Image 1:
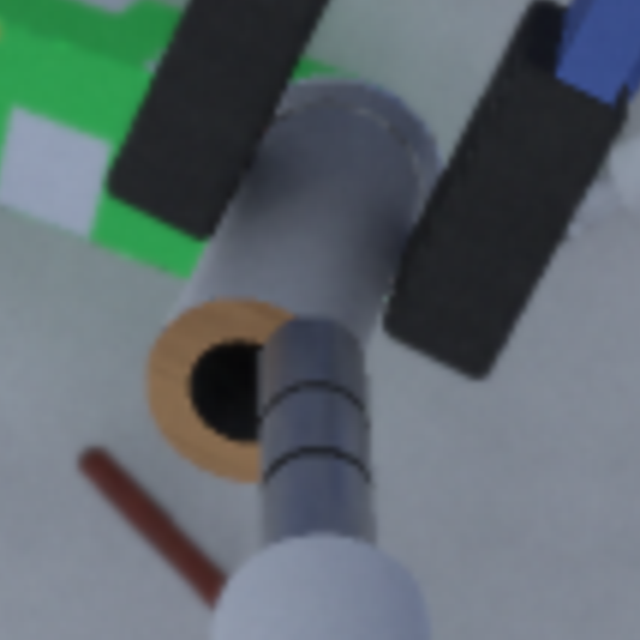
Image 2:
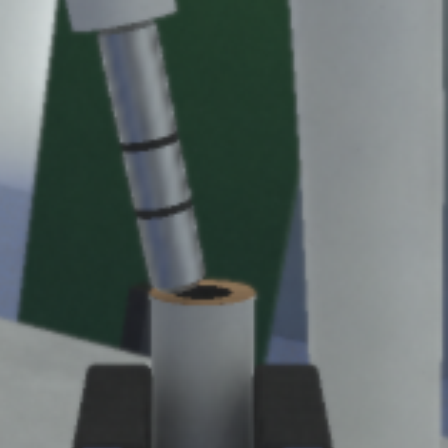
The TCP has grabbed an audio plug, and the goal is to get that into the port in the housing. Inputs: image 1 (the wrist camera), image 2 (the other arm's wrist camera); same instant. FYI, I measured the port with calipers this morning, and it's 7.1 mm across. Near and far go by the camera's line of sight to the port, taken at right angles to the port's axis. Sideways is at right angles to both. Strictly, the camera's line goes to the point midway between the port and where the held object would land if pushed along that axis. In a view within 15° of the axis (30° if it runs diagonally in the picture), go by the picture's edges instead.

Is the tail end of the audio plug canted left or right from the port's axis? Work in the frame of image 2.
Left
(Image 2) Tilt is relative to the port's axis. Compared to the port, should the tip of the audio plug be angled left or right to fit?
Left.
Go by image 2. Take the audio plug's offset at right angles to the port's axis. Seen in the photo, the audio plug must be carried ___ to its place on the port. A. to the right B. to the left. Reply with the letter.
A
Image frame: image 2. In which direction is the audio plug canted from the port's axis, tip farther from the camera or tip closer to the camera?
Farther
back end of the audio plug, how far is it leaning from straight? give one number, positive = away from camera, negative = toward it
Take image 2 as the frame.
-3.3°
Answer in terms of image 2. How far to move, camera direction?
5.3 mm away from the camera.
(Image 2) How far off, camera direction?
5.3 mm too close to the camera.
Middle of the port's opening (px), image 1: [244, 391]
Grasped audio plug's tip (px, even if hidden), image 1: [312, 356]
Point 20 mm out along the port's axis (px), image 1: [173, 552]
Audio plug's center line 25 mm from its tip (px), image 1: [319, 577]
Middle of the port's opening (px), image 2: [202, 292]
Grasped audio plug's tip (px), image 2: [179, 286]
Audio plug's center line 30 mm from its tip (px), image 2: [124, 20]
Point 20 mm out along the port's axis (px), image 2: [202, 121]
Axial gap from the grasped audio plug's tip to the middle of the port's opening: 2.0 mm
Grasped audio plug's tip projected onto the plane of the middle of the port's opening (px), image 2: [179, 303]
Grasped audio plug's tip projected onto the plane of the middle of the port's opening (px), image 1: [318, 341]
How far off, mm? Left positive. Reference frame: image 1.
-2.9 mm
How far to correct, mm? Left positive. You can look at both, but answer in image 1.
2.9 mm
